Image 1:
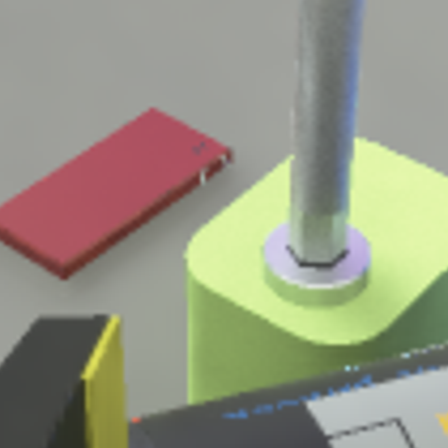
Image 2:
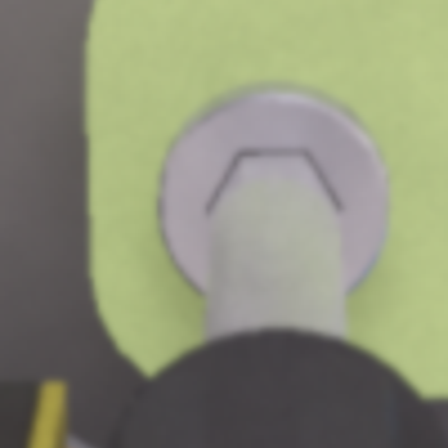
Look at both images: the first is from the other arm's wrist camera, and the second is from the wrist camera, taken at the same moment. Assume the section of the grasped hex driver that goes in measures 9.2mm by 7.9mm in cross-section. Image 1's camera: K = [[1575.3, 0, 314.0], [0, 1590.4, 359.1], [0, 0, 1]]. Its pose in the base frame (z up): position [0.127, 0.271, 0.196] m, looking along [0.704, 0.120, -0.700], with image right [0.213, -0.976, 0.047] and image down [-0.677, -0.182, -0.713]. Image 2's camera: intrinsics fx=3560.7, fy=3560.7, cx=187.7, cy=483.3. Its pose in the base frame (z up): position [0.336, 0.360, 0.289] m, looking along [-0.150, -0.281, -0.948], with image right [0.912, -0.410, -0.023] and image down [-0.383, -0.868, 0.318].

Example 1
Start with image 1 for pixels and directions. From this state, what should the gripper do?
It's lined up and straight, so guide it straight in.
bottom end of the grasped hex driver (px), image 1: [316, 248]
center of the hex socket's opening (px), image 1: [317, 249]
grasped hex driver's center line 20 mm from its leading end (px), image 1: [323, 142]
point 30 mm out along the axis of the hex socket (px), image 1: [327, 87]
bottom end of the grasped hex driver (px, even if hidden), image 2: [274, 207]
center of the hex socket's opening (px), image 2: [273, 209]
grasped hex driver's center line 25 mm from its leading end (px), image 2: [275, 298]
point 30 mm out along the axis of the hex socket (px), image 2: [274, 322]
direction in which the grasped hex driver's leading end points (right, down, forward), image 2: [0.02, -0.31, 0.95]
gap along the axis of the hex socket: 0 mm
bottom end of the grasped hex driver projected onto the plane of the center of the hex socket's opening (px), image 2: [274, 206]
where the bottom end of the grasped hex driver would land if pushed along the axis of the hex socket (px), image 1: [316, 249]
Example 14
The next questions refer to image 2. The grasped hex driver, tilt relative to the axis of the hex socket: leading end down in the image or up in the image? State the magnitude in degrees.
0 deg
